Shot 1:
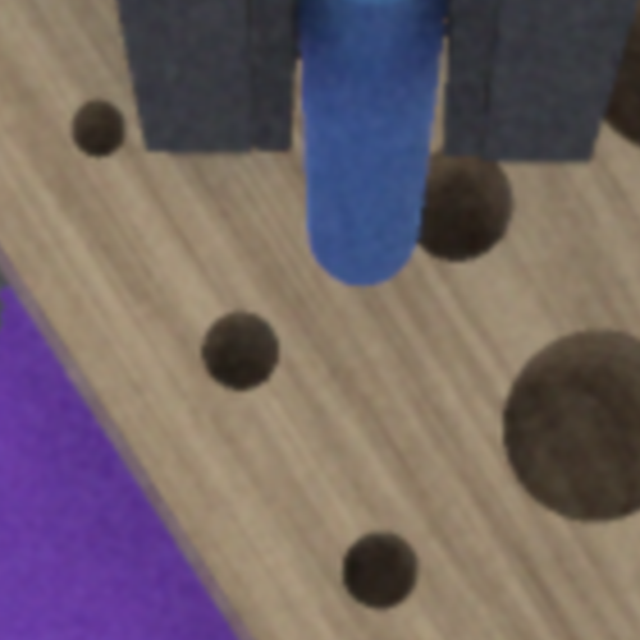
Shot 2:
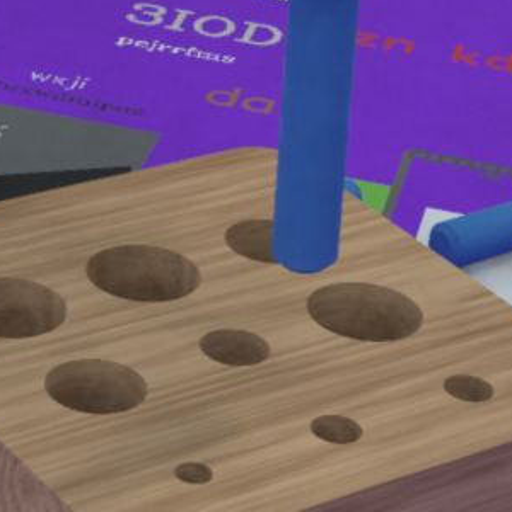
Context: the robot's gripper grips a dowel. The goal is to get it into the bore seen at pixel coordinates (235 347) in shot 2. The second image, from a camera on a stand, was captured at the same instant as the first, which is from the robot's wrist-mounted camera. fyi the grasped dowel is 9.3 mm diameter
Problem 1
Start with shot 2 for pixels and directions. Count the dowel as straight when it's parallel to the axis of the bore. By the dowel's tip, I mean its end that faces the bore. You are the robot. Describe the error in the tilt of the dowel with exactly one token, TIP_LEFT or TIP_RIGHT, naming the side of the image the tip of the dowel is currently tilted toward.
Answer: TIP_RIGHT
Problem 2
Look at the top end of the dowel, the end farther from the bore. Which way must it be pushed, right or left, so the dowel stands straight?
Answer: Right
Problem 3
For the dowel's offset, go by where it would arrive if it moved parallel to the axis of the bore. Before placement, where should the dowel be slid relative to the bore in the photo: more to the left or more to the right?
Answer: It should be slid more to the left.
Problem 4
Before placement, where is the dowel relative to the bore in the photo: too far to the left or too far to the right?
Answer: It's too far to the right.
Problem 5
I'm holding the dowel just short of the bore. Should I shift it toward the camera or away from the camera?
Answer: I should shift it away from the camera.
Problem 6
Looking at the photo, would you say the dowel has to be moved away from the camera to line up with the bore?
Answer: Yes
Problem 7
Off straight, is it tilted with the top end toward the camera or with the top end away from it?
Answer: Top toward
